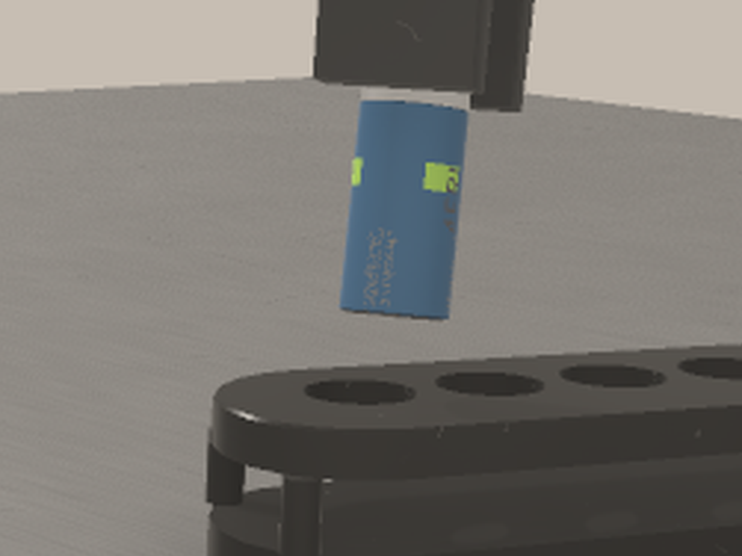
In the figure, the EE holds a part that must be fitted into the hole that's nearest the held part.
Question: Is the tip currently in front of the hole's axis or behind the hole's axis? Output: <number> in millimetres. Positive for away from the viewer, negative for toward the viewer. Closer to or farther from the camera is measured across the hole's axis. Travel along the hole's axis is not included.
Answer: -2
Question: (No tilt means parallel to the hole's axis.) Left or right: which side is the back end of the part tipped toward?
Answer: Right
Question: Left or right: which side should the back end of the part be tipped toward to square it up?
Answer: Left
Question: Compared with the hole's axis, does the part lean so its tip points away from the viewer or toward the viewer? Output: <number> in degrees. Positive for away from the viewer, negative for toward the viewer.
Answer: -11.3
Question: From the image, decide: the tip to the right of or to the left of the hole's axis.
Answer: Right
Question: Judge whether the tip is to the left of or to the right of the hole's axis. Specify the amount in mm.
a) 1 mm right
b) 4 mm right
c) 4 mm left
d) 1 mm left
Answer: b
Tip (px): [393, 316]
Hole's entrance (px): [360, 391]
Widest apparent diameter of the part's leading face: 111 px
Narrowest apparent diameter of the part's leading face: 2 px
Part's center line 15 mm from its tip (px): [405, 199]
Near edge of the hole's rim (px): [359, 404]
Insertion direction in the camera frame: [-0.04, 1.00, 0.03]
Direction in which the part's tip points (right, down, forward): [-0.09, 0.98, -0.17]
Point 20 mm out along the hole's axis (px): [366, 237]
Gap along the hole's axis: 10 mm
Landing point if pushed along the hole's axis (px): [390, 395]
